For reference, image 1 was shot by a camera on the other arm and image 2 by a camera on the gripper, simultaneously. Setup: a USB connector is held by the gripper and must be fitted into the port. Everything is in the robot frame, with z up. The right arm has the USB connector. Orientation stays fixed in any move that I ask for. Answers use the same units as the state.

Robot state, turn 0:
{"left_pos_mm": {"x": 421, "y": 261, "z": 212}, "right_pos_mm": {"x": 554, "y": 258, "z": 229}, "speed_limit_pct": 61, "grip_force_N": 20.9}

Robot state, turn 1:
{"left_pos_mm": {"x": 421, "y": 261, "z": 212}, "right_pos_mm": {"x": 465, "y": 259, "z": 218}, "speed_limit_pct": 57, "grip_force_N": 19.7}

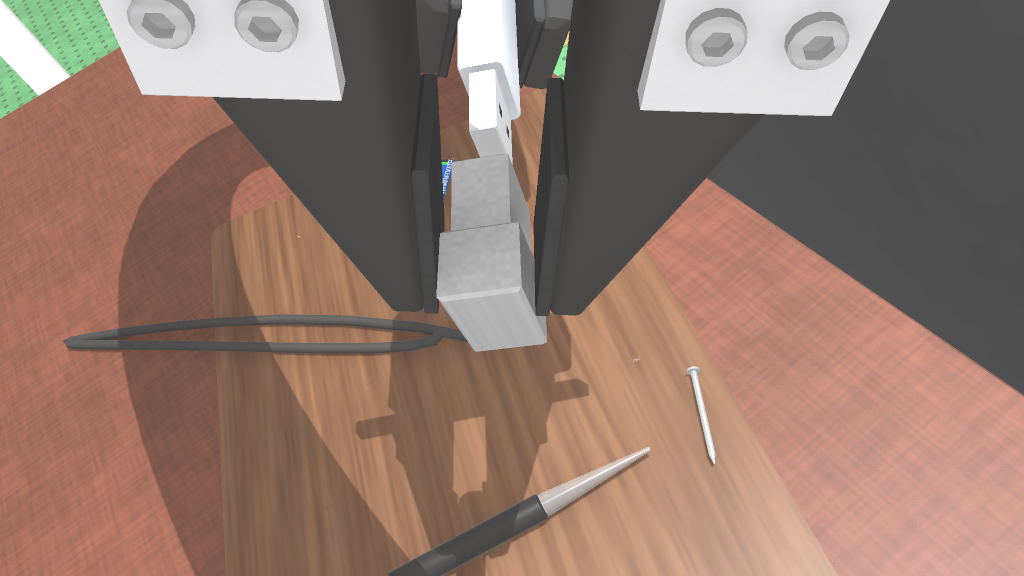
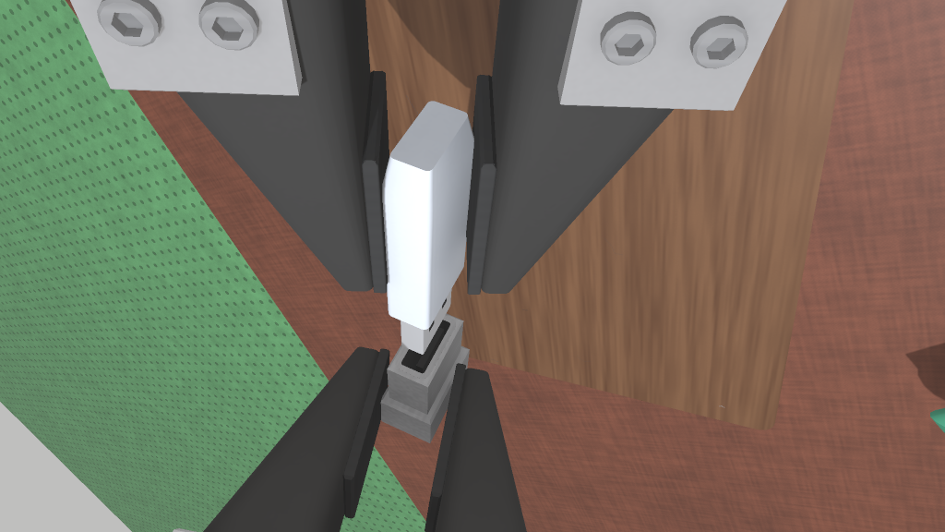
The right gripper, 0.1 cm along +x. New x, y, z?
{"x": 466, "y": 259, "z": 218}
